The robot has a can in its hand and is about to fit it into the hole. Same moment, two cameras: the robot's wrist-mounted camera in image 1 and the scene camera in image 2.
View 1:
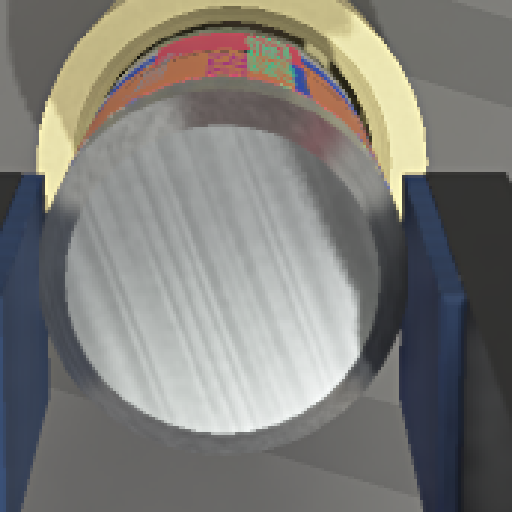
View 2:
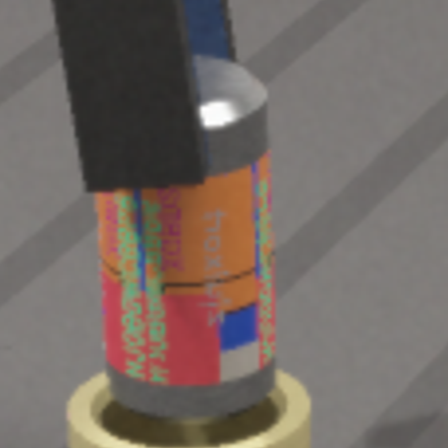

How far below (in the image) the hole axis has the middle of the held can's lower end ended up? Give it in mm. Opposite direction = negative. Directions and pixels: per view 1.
-1
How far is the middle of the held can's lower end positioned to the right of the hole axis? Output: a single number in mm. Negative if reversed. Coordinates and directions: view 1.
0
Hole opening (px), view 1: (231, 163)
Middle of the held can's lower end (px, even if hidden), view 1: (228, 160)
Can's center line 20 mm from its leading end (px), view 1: (226, 203)
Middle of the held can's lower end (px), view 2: (192, 394)
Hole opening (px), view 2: (189, 406)
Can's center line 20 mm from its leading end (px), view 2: (186, 262)
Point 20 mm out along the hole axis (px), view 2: (183, 275)
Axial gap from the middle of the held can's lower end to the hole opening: 2 mm
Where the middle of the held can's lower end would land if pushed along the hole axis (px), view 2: (193, 405)
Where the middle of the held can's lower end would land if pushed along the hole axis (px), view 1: (228, 157)
